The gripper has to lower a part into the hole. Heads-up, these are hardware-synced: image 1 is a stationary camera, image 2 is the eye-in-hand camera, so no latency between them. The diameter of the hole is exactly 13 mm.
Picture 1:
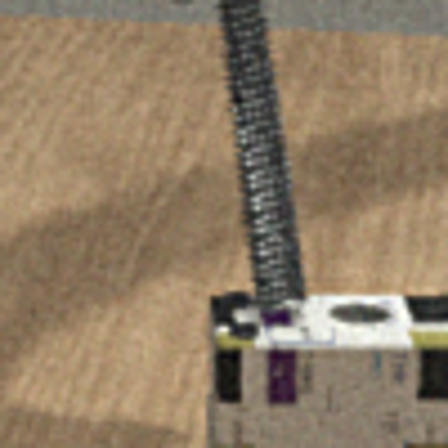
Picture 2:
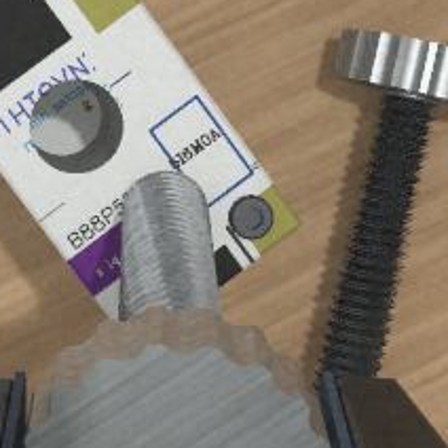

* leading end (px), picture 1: (282, 305)
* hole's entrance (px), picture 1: (359, 313)
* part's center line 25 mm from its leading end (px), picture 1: (265, 182)
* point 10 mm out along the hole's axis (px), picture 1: (361, 267)
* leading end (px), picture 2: (165, 209)
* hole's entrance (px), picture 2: (76, 126)
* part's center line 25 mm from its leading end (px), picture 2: (168, 278)
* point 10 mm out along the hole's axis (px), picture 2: (80, 129)
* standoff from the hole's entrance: 2.9 mm
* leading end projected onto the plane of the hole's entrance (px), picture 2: (163, 207)
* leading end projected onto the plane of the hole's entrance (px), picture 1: (281, 319)

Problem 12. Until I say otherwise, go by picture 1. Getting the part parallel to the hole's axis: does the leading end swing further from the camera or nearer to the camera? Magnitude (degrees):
further, 12 degrees

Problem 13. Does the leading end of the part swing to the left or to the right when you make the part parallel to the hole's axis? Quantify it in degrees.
left, 10 degrees

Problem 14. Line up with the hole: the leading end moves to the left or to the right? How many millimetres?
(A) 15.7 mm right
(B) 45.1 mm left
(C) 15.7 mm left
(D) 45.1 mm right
A

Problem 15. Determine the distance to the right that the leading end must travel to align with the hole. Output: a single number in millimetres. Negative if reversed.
15.7

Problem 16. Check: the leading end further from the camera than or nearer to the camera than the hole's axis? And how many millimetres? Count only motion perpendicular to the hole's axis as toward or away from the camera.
nearer, 4.8 mm

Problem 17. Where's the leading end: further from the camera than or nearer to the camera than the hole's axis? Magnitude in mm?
nearer, 4.8 mm

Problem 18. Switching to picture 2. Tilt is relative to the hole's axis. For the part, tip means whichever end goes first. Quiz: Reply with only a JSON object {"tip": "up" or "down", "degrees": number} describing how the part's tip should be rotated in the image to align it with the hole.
{"tip": "down", "degrees": 14}

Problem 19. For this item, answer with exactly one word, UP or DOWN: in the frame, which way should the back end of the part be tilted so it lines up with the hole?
UP

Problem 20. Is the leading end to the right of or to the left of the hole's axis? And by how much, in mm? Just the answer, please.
right, 12.0 mm

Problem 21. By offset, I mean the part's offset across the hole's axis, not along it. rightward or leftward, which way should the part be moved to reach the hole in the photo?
leftward
